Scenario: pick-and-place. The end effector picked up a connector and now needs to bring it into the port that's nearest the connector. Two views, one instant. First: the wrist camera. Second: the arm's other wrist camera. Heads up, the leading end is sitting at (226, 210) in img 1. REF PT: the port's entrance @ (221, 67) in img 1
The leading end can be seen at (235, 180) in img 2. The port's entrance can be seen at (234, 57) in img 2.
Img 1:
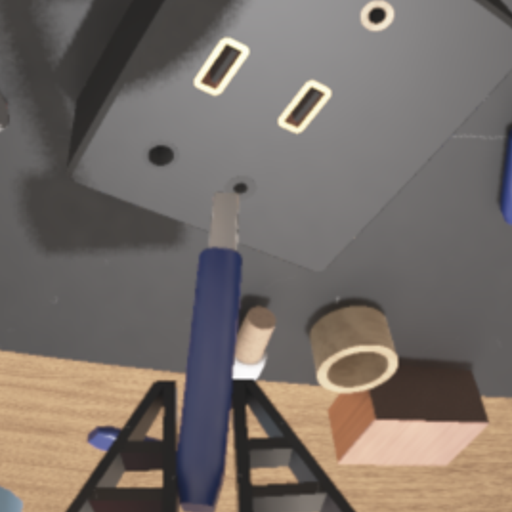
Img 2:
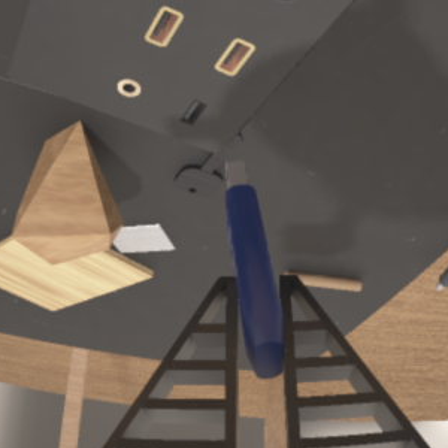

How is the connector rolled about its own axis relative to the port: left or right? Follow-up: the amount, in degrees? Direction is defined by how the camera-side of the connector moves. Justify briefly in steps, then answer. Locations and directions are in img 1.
Across its leading end, its midline runs from (214, 209) to (239, 211)
Matched to the port, that would run from (216, 205) to (237, 214)
So it's rolled about 31° left
So: Left, 31°
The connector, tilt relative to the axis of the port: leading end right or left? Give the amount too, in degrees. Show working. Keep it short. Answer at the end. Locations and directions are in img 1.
Leading end at (226, 210)
50 mm back along its center line: (199, 492)
If it were straight, that would be at (258, 464)
The difference has a component of 66.9 px left
At about 7.02 px/mm, that's 66.9 / 7.02 = 9.5 mm
Its rear end leans asin(9.5 / 50) = 11° that way, so its leading end points right
So: Right, 11°
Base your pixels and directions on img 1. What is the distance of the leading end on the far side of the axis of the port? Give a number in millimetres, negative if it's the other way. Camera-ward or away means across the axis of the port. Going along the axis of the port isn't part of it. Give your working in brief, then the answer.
Img 1: leading end at (226, 210), port at (221, 67)
Img 2: leading end at (235, 180), port at (234, 57)
Let g be the gap along the axis, d the offset away from img 1's camera, and s the offset to the right in img 1
s ≈ -2.8 mm
In img 1 it looks 25.3 mm out along the axis: 0.52 g + 0.85 d + 0.01 s = 25.3
In img 2 it looks 29.9 mm out along the axis: 0.67 g - 0.73 d + 0.16 s = 29.9
Solving: g = 46.7 mm, d = 1.3 mm
So: 1.3
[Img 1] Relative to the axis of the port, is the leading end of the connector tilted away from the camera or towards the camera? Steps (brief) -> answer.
If it were straight, the connector would be seen about 43° from end-on
It's seen about 59° from end-on
Its rear end leans 59 - 43 = 16° away from the camera, so its leading end points towards the camera
So: Towards
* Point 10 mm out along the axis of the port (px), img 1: (224, 90)
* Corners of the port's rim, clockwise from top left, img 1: (226, 42), (243, 51), (216, 90), (198, 82)
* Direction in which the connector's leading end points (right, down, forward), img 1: [0.09, -0.87, 0.49]
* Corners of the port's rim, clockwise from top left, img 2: (237, 41), (251, 47), (231, 72), (218, 67)
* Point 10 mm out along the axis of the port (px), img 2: (232, 80)
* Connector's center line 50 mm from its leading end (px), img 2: (266, 349)
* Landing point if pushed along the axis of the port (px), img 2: (243, 53)
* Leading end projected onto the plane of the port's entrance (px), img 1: (209, 72)
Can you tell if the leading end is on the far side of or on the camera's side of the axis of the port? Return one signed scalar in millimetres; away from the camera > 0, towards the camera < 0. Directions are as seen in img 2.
-1.7
